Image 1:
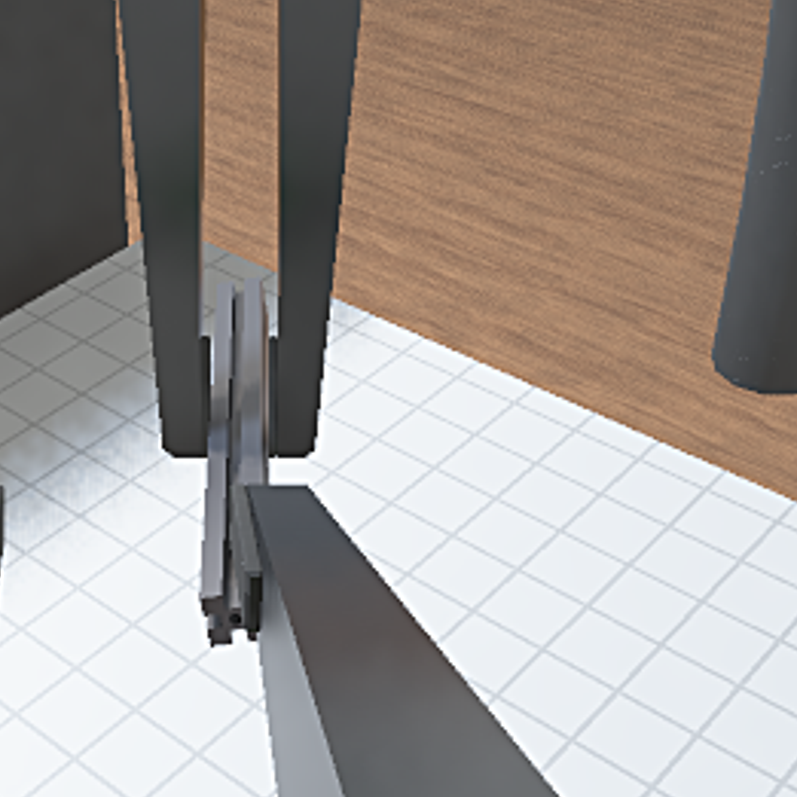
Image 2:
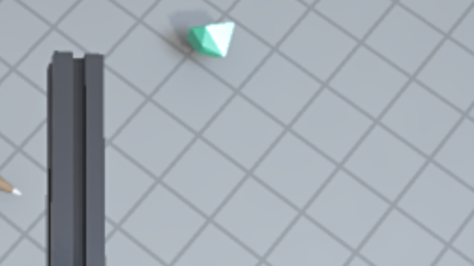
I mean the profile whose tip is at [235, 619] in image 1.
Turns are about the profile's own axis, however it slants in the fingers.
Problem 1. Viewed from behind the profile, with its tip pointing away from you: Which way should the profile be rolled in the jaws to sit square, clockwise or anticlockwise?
Anticlockwise

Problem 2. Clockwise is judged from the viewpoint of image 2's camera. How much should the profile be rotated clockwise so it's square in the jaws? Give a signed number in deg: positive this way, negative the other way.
-10

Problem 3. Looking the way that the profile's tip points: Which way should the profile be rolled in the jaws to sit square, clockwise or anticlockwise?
Anticlockwise

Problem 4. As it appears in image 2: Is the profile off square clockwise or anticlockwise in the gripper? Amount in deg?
Clockwise, 10 deg
